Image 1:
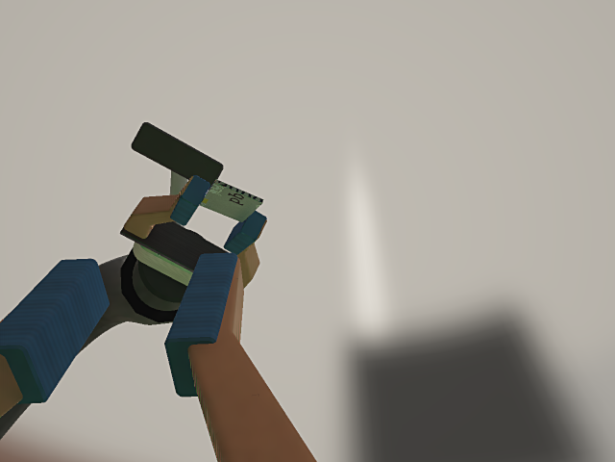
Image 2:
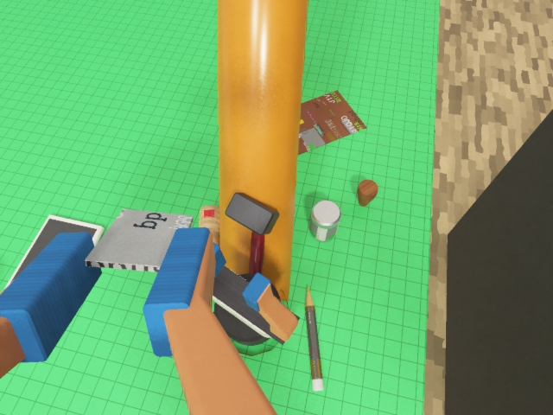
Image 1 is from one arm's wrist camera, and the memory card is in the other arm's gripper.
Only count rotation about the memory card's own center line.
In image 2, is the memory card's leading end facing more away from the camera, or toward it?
away
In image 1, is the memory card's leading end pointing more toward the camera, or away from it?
toward
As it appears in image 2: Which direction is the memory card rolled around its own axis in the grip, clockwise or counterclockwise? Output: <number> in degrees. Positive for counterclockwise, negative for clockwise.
-9
